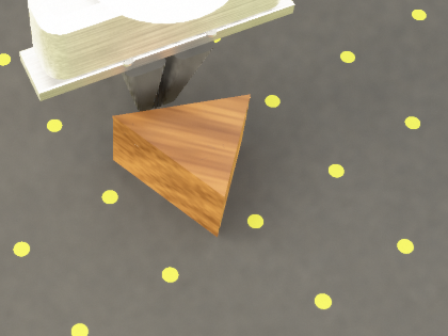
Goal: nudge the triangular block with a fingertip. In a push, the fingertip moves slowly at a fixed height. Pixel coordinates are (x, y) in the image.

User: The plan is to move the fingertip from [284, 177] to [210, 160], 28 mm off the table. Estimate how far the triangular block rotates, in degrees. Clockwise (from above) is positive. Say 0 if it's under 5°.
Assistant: 28

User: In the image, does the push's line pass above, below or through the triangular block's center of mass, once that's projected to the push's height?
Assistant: Below it
